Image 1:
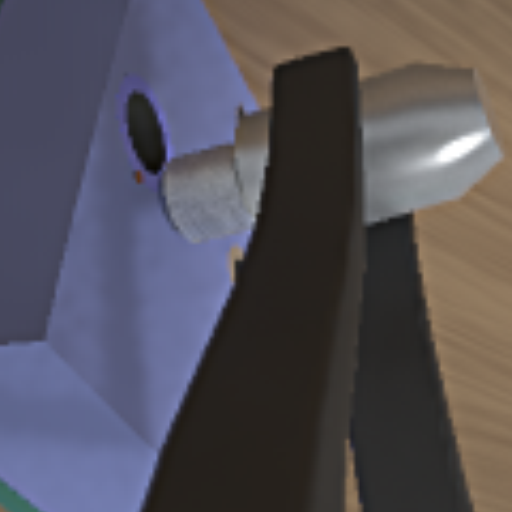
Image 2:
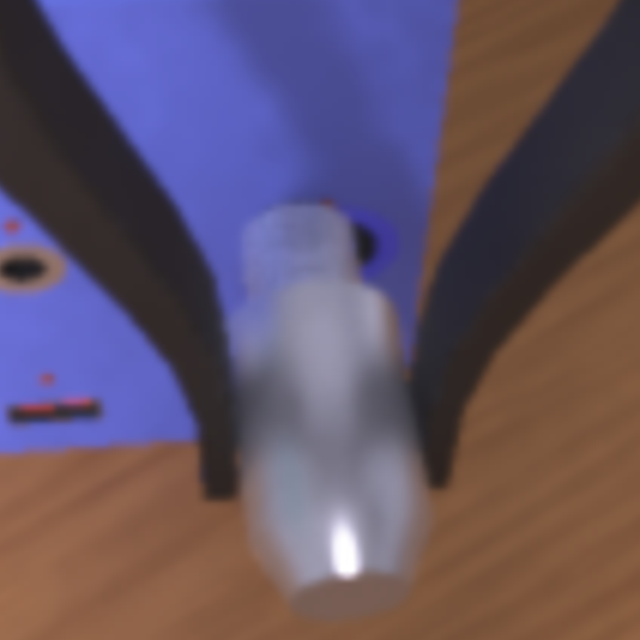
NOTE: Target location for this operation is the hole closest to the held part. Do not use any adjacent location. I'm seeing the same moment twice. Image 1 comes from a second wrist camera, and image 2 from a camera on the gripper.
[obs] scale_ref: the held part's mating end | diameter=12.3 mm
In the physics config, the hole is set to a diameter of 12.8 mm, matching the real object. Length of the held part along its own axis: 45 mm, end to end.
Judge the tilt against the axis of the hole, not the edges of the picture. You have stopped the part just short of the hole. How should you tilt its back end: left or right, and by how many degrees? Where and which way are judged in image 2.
Left, 3.1°
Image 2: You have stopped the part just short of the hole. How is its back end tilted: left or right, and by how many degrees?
Right, 3.1°
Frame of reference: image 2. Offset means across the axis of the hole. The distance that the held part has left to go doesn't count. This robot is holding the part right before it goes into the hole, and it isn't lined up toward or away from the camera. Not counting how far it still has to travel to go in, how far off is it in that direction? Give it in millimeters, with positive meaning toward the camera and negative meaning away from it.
+12 mm
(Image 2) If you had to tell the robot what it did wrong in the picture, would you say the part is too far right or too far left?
I'd say it's too far left.
